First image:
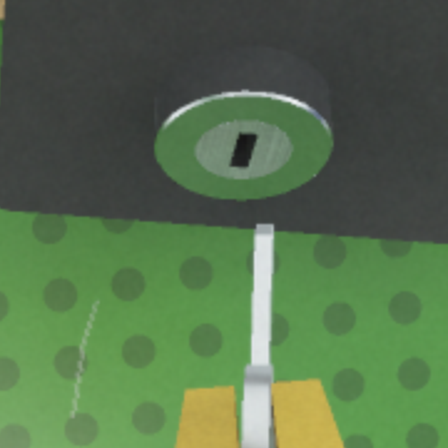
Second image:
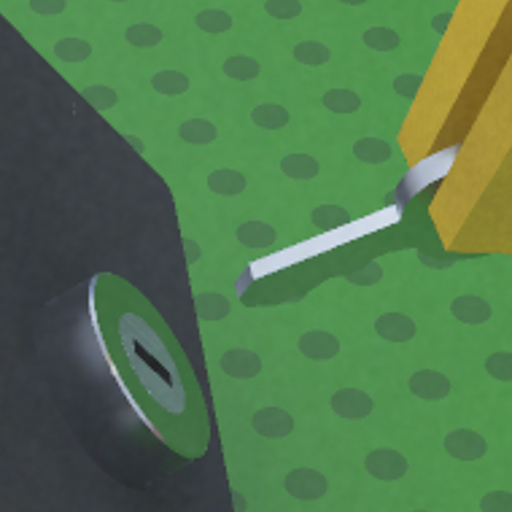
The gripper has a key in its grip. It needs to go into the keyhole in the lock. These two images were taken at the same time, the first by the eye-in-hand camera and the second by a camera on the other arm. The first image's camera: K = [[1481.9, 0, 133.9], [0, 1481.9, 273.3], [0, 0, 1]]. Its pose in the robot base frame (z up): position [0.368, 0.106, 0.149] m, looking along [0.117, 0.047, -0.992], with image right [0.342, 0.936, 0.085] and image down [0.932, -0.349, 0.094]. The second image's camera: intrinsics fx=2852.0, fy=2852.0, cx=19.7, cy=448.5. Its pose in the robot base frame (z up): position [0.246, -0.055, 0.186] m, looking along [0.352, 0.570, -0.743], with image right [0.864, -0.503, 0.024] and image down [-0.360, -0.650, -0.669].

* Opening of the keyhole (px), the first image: [243, 150]
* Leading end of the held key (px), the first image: [264, 227]
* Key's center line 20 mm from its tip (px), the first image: [261, 366]
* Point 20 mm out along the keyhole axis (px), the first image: [247, 271]
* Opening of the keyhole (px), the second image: [152, 363]
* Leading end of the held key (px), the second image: [239, 294]
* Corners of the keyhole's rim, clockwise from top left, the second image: [132, 337], [169, 372], [172, 388], [135, 354]
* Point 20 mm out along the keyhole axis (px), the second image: [295, 283]
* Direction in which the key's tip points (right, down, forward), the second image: [-0.89, 0.35, 0.31]
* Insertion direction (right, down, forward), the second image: [-0.81, 0.45, 0.38]
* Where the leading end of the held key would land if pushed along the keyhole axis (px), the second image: [148, 346]
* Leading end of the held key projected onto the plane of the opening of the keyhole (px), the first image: [261, 150]
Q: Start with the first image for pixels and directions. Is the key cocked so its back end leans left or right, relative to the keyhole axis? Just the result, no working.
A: Left
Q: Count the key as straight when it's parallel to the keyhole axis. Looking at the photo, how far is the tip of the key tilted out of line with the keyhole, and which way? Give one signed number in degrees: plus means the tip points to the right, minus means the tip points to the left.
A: 3°
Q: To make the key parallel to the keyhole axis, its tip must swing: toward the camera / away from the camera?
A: Away
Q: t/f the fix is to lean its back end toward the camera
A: true
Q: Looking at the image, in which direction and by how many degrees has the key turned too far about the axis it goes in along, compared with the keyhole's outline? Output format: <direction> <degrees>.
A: counterclockwise 13
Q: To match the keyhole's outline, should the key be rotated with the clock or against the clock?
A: with
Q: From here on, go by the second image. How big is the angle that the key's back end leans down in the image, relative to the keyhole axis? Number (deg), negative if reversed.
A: 7
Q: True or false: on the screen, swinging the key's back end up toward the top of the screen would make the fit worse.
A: False
